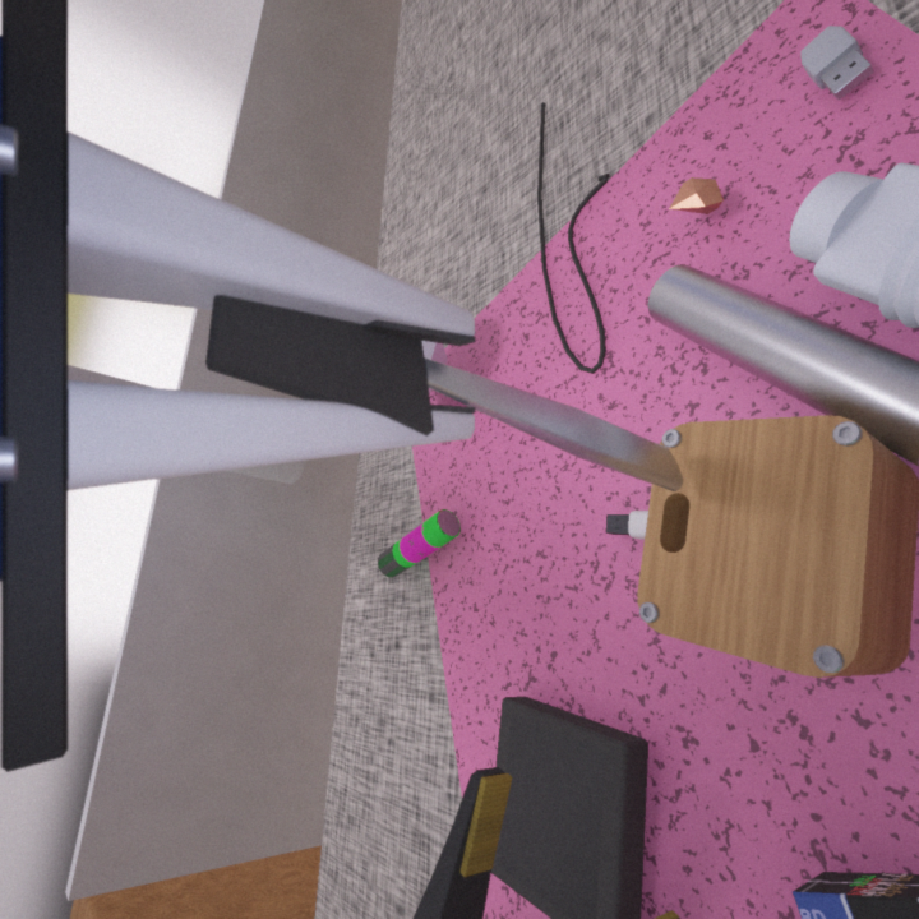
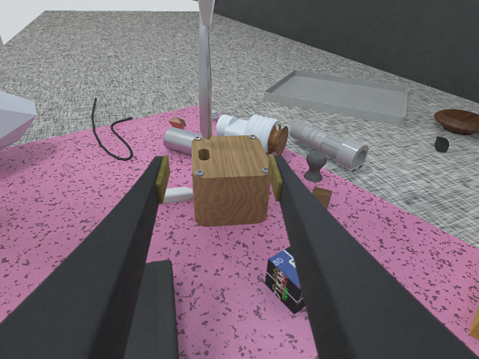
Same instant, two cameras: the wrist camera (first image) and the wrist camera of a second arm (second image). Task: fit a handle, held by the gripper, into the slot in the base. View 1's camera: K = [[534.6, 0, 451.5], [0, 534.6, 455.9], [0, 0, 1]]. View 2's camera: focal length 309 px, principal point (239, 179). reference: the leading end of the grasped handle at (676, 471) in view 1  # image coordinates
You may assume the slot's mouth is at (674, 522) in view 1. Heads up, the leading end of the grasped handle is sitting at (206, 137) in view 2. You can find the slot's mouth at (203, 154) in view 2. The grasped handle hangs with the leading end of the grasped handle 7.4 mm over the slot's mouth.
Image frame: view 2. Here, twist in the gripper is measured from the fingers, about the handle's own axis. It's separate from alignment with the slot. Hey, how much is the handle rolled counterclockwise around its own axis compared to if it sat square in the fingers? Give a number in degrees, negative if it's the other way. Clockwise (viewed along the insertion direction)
28
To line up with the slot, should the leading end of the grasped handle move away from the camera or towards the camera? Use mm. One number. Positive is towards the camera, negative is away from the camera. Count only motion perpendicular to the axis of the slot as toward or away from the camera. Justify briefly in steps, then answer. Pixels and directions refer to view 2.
View 2: leading end at (206, 137), slot at (203, 154)
View 1: leading end at (676, 471), slot at (674, 522)
Let g be the gap along the axis, d the offset away from view 2's camera, and s the offset to the right in view 2
s ≈ 2.1 mm
In view 2 it looks 13.6 mm out along the axis: 0.88 g + 0.48 d = 13.6
In view 1 it looks -15.0 mm across the axis (down is positive): -0.99 d - 0.14 s = -15.0
Solving: g = 7.4 mm, d = 14.9 mm
Answer: 14.9
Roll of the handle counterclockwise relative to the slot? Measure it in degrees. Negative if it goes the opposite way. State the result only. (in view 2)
28
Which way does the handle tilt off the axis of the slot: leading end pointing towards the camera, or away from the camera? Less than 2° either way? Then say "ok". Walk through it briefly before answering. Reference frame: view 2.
If it were straight, the handle would be seen about 65° from end-on
It's seen about 64° from end-on
Its back end leans 65 - 64 = 1° towards the camera, so its leading end points away from the camera
Answer: ok
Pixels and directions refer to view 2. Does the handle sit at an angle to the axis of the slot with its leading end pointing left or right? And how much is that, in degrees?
0°
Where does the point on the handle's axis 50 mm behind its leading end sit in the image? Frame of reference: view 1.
(571, 430)
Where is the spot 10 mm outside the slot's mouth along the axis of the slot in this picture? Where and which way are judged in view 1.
(657, 517)
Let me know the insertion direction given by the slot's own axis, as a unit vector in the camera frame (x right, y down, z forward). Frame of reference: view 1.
[0.77, 0.23, 0.59]
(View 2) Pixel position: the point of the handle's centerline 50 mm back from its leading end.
(204, 74)
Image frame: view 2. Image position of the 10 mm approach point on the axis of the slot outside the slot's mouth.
(203, 142)
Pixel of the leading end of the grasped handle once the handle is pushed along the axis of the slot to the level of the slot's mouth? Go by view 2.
(206, 145)
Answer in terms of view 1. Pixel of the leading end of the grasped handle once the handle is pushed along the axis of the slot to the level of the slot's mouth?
(688, 476)
